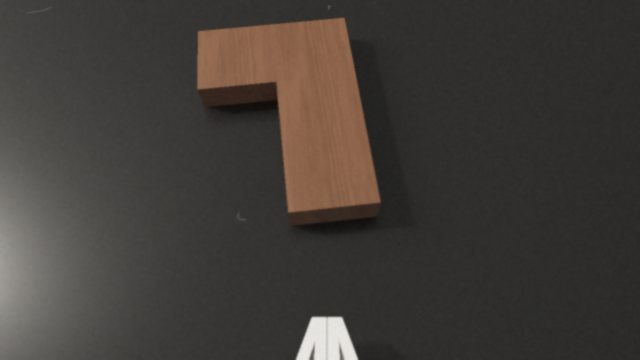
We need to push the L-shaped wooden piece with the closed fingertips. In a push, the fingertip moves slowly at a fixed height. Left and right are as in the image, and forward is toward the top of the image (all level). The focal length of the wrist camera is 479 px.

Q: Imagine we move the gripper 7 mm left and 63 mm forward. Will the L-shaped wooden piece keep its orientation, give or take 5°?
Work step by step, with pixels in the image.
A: The push goes from (326, 342) to (304, 147).
In the image, it goes mostly up.
The center of mass is at (297, 99).
The push's line passes through the center of mass.
Pushing up, through the center of mass, slides it with almost no turn.
Answer: Yes.

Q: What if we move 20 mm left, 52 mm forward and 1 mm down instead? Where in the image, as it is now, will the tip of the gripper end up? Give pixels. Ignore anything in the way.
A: (263, 178)

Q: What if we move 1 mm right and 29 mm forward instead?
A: (329, 243)
